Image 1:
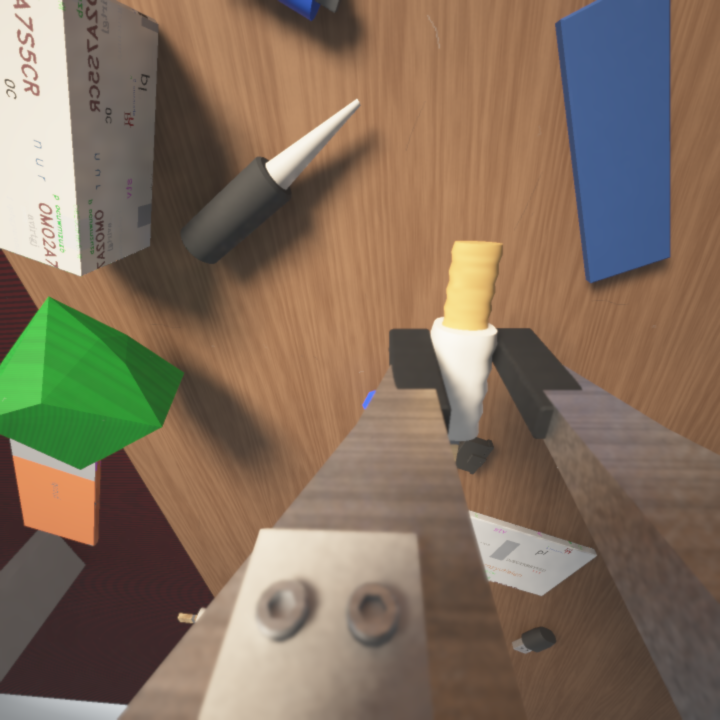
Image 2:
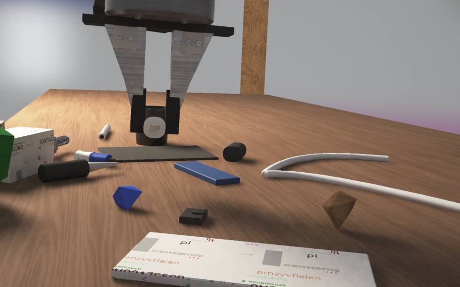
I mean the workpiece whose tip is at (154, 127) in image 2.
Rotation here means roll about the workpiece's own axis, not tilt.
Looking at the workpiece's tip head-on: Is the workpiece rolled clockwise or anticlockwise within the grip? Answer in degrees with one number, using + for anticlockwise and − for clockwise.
-1

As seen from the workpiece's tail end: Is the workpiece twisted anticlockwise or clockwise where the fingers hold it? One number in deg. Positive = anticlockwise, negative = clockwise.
1
